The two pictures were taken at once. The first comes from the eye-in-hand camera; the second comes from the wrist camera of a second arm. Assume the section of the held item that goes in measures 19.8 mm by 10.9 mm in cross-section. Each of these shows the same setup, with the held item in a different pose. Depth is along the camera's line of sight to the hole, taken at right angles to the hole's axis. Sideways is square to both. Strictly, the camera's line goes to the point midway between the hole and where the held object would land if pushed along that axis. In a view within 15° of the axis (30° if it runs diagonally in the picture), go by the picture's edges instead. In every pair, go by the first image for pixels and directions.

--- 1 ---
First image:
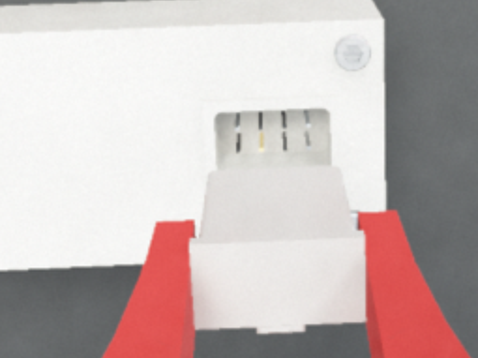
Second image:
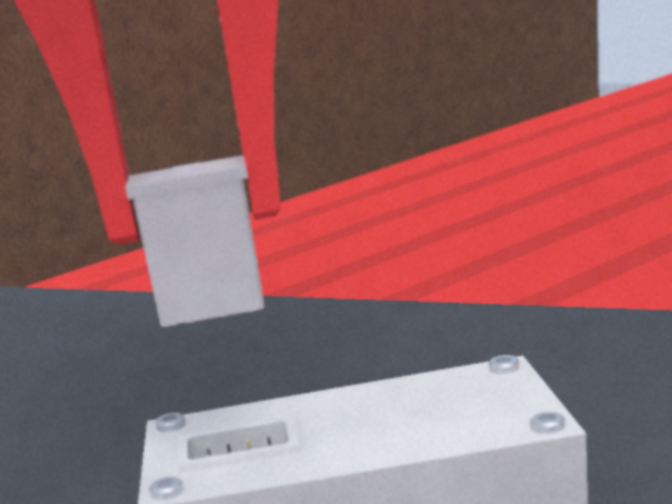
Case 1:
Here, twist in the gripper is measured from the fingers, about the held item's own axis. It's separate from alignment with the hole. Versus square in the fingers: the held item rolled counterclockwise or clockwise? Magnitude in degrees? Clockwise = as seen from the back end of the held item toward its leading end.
0°
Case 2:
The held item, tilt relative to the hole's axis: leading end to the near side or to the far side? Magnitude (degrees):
0°
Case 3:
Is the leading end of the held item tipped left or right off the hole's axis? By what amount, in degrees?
0°
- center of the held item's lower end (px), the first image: [275, 201]

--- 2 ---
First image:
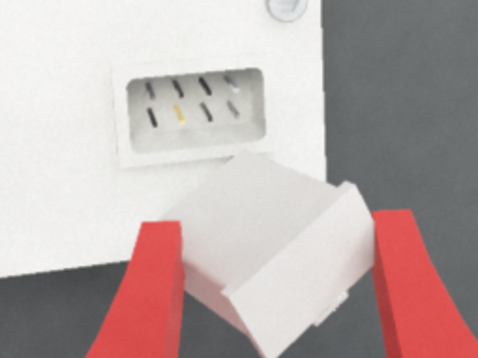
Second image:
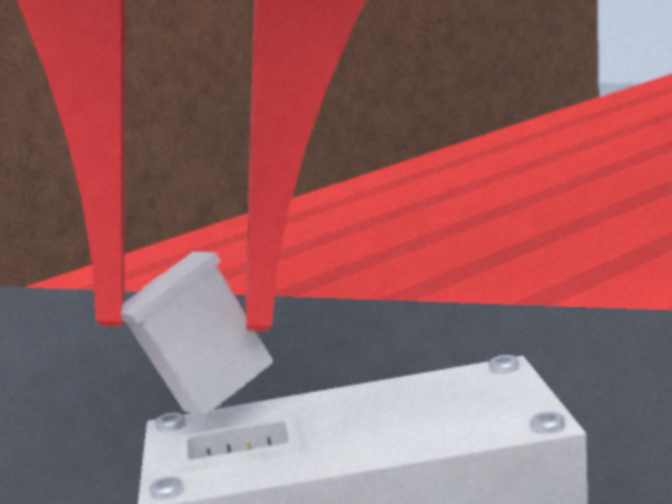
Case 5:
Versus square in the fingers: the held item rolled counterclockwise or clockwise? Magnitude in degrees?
counterclockwise, 28°
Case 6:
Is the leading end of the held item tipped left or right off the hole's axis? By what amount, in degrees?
left, 19°
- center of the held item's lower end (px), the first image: [211, 215]

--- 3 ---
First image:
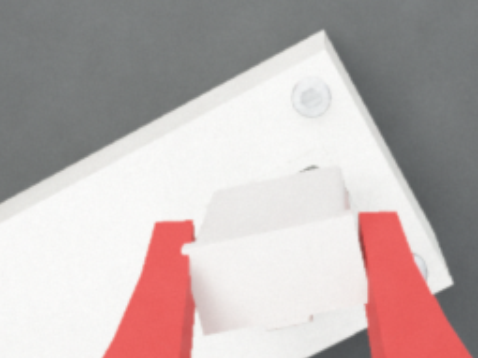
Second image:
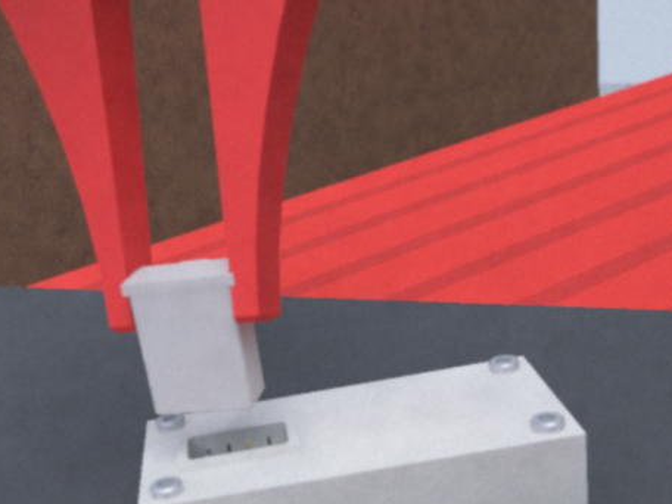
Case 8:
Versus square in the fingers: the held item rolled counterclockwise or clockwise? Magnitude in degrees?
counterclockwise, 11°
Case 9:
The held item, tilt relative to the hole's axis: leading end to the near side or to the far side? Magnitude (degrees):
0°
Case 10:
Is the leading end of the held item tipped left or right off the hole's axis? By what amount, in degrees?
0°
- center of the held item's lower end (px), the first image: [283, 211]

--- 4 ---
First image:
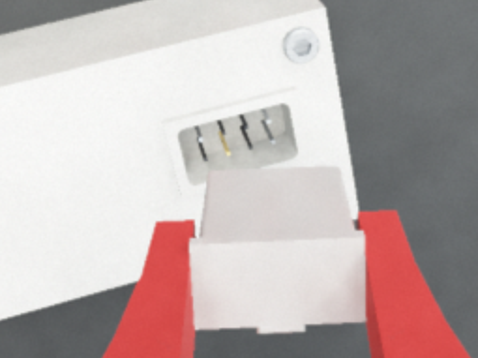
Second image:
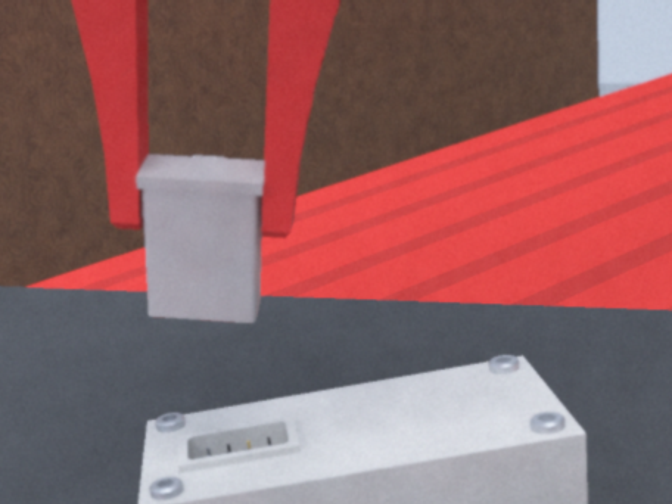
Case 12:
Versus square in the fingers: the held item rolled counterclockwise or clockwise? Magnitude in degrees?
0°
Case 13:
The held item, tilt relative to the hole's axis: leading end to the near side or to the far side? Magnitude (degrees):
far side, 11°
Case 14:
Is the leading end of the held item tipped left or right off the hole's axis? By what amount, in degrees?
right, 8°
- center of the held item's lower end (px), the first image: [275, 201]

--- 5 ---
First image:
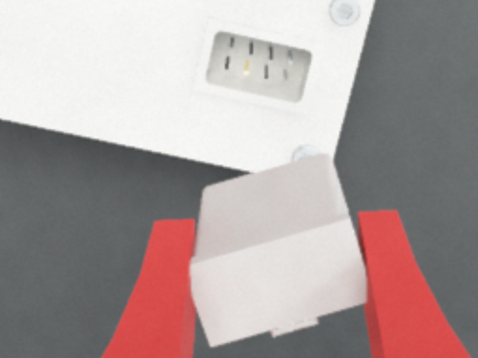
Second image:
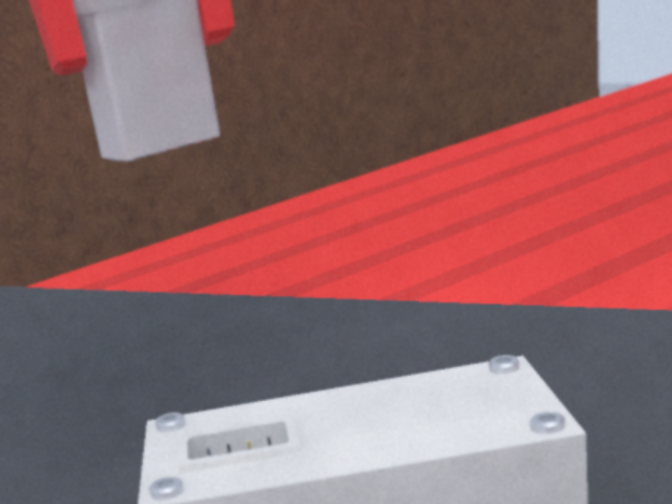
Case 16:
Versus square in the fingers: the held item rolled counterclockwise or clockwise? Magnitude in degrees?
counterclockwise, 15°
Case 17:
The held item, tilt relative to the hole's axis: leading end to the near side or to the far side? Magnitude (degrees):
0°
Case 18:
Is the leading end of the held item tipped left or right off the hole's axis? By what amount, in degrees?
0°
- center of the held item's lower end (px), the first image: [275, 201]
